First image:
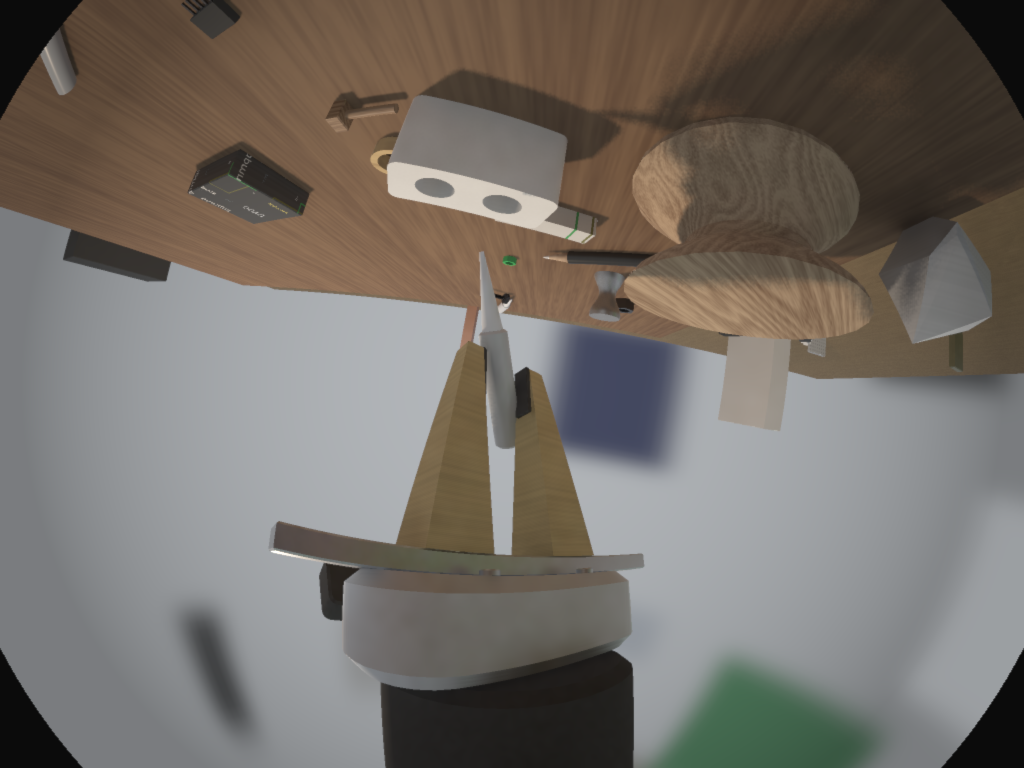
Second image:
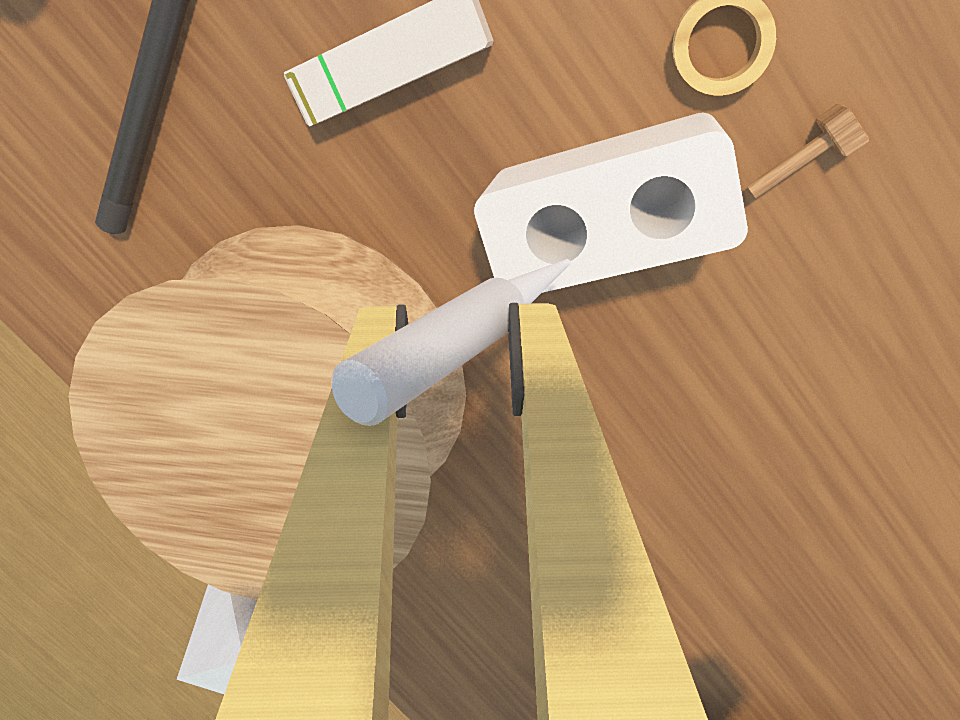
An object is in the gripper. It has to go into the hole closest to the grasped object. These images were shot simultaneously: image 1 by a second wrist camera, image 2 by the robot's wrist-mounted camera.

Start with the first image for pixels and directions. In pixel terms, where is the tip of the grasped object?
(481, 251)
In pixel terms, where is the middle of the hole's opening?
(502, 204)
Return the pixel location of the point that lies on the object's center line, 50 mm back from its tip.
(500, 387)
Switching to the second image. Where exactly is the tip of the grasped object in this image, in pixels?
(567, 262)
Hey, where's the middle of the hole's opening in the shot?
(556, 235)
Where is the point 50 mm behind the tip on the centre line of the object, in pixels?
(441, 341)
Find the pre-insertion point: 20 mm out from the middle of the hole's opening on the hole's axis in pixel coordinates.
(548, 259)
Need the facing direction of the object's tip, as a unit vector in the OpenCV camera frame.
[0.52, -0.37, 0.77]
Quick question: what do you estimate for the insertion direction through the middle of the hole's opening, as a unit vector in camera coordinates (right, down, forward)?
[0.18, -0.43, 0.89]
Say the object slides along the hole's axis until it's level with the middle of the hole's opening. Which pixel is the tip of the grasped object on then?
(573, 235)
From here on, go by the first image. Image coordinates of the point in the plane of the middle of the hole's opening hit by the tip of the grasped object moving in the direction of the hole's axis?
(492, 200)
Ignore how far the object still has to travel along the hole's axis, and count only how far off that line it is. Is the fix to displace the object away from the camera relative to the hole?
Yes
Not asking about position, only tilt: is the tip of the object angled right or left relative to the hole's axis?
left
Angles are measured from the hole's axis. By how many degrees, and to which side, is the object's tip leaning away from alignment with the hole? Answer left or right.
18.5 degrees, left
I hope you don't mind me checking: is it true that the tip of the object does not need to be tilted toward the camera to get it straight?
Yes
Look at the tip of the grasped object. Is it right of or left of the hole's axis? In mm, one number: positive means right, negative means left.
-3.8
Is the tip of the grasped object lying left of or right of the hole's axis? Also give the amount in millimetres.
left, 3.8 mm
